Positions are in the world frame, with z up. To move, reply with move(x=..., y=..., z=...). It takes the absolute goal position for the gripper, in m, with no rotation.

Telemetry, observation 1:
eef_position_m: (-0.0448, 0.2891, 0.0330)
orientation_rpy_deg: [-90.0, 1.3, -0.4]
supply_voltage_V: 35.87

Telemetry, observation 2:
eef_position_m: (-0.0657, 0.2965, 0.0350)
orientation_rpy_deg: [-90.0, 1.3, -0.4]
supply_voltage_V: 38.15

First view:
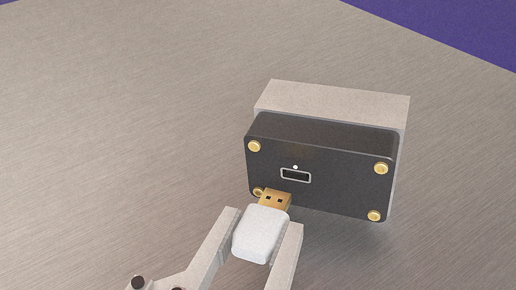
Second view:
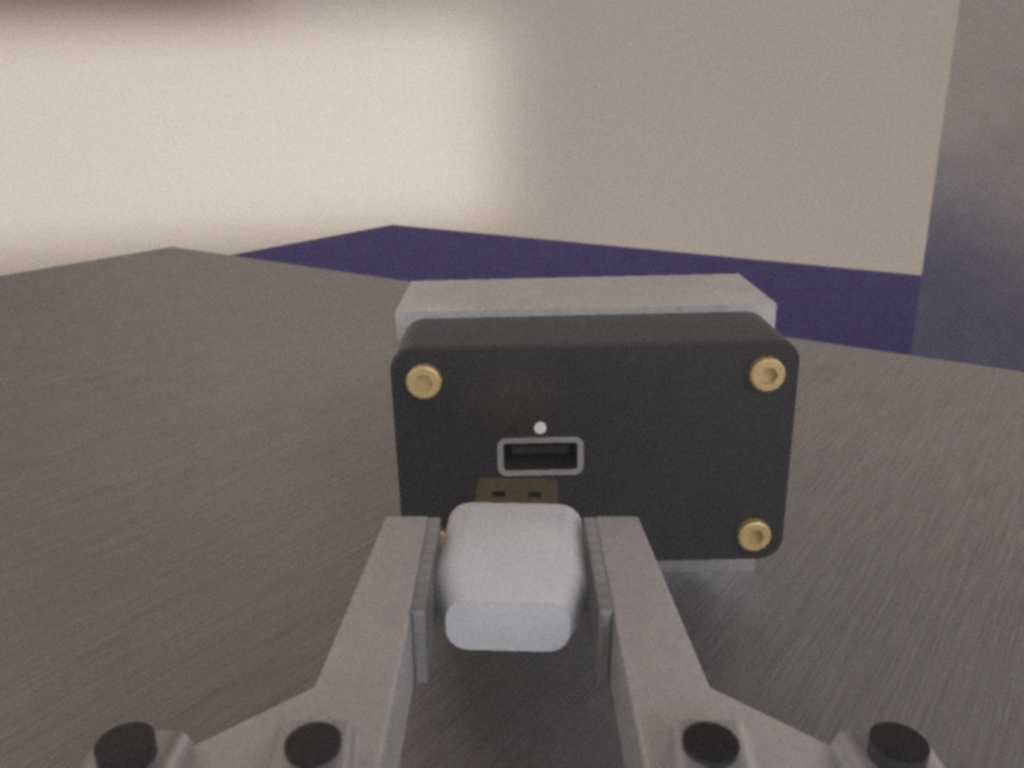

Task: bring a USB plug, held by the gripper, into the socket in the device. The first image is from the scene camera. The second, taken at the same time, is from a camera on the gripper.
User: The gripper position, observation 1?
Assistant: (-0.0448, 0.2891, 0.0330)
